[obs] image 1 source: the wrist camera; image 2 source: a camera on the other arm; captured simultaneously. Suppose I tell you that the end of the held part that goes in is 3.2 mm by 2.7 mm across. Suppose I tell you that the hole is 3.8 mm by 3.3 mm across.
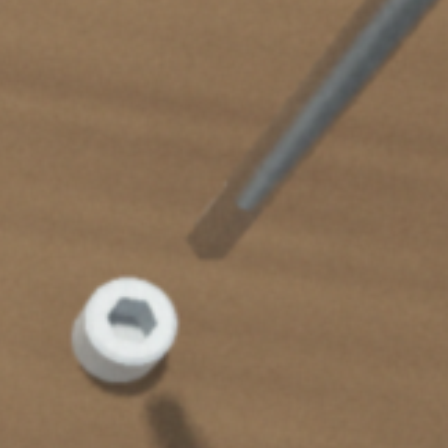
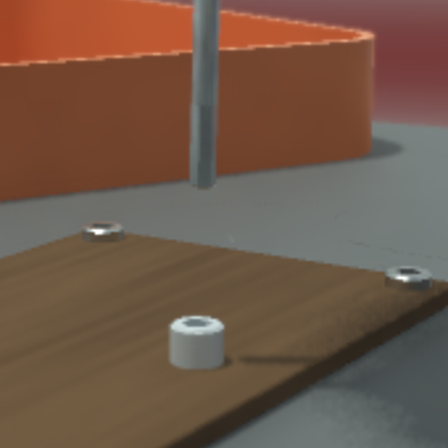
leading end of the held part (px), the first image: (208, 240)
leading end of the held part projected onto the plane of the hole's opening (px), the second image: (200, 321)
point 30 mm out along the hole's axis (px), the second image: (200, 76)
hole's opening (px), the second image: (197, 323)
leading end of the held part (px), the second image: (202, 186)
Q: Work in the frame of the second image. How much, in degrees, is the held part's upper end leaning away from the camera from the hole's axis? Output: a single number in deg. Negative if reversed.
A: 0
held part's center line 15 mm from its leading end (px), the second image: (205, 61)
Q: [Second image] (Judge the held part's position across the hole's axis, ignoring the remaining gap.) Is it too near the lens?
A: No
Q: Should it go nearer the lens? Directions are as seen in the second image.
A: Yes
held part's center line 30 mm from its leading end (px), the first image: (354, 58)
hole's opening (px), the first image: (132, 319)
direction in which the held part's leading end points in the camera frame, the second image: [-0.02, 0.98, 0.18]
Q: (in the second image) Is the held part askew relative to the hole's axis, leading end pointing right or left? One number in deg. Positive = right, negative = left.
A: -1
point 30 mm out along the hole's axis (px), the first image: (249, 165)
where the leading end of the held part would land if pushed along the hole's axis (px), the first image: (146, 320)
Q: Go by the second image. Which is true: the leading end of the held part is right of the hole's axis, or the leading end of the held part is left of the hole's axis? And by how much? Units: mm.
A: 0 mm
